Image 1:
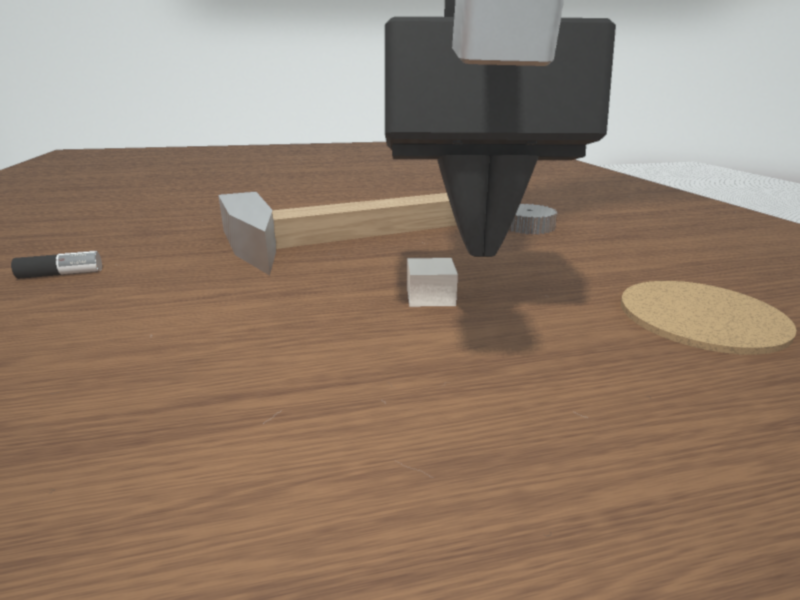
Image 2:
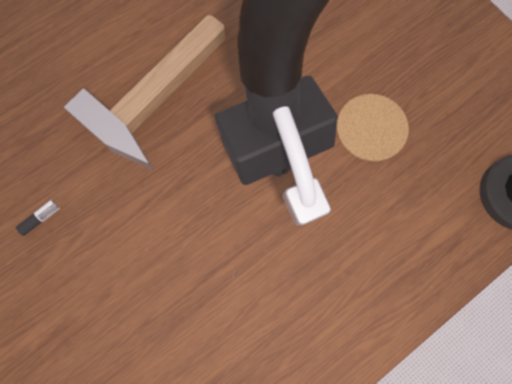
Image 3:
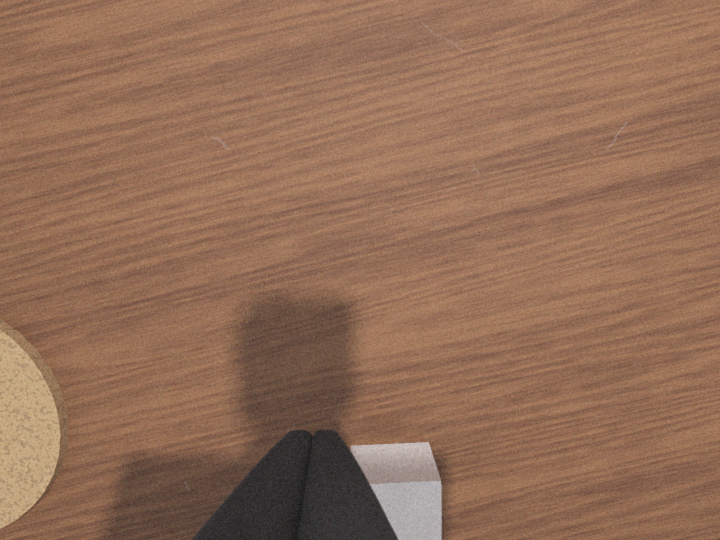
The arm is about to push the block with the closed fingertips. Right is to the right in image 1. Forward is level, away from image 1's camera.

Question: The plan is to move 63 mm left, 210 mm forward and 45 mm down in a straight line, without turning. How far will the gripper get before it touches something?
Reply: About 166 mm
